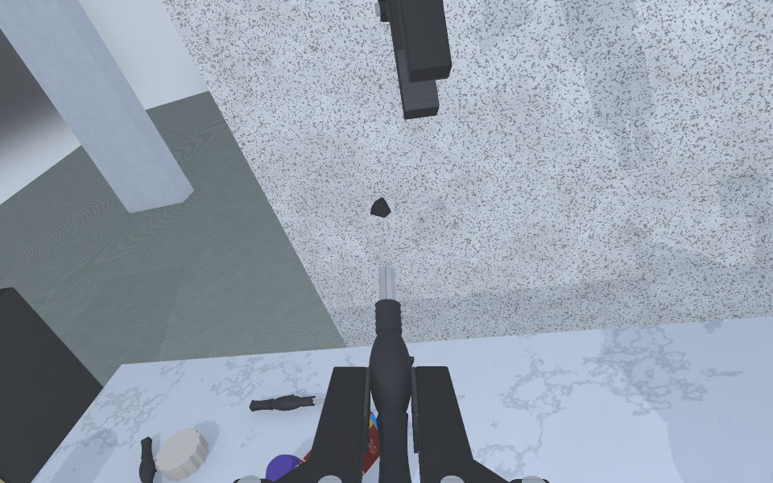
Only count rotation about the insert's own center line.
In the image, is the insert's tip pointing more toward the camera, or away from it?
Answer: away

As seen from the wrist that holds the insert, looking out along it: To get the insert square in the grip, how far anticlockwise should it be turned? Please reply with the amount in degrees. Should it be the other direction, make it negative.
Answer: 12
